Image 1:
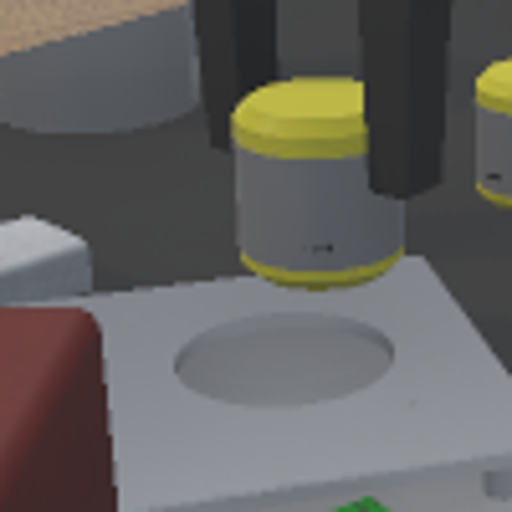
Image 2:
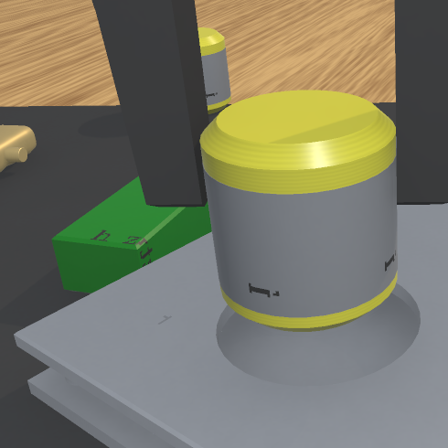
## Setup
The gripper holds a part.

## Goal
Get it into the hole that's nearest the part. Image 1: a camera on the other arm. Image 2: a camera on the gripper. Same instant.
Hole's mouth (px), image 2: [319, 318]
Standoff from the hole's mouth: 1.03 cm
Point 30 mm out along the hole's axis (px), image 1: [274, 141]
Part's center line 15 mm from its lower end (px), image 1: [319, 158]
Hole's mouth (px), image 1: [285, 357]
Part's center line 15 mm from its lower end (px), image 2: [302, 180]

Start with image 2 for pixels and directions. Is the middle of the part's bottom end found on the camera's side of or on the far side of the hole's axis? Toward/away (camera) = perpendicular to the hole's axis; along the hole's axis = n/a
Camera's side

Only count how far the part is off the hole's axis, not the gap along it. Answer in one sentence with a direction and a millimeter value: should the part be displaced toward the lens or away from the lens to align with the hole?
It should be displaced 8.3 mm away from the lens.
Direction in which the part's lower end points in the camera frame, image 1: [0.00, 0.94, 0.35]
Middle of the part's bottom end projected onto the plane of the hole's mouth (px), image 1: [326, 335]
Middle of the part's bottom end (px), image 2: [311, 289]
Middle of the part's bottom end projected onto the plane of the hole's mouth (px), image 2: [315, 355]

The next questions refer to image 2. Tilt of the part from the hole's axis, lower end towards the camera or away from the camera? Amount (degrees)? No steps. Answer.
Away, 0.6°

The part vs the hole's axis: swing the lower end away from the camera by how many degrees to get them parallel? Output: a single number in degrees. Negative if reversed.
-0.6
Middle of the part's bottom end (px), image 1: [323, 264]

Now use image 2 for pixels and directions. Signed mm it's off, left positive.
0.8 mm

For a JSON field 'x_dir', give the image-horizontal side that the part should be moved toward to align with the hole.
right
